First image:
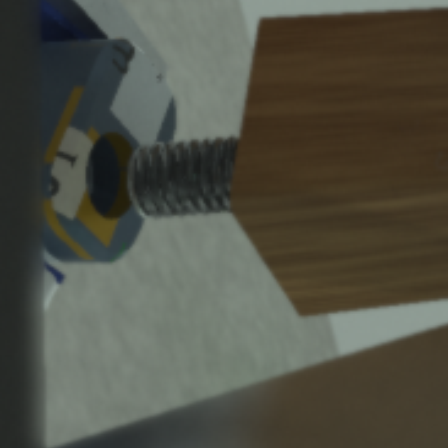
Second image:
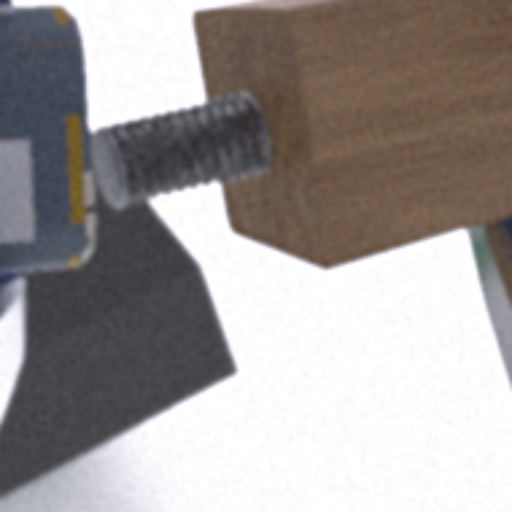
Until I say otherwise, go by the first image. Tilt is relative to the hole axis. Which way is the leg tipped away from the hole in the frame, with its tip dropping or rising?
dropping
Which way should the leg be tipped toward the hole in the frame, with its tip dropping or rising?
rising
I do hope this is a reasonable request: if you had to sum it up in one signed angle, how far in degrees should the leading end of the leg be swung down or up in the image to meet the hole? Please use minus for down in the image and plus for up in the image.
+3.8°
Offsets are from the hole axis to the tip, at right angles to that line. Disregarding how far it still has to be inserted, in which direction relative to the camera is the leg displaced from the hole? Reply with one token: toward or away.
away
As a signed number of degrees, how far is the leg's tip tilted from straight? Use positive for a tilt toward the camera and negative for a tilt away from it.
+8.7°
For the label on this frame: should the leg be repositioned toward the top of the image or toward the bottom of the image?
Top
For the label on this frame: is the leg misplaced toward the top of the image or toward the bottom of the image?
Bottom
